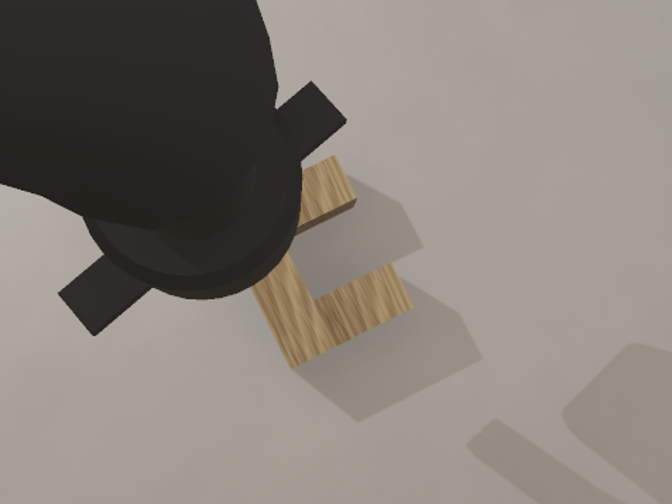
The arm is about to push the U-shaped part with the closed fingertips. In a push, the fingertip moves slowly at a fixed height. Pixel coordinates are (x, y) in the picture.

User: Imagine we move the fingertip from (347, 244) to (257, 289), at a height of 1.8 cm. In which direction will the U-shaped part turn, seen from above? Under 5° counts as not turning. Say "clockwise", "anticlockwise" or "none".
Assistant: none
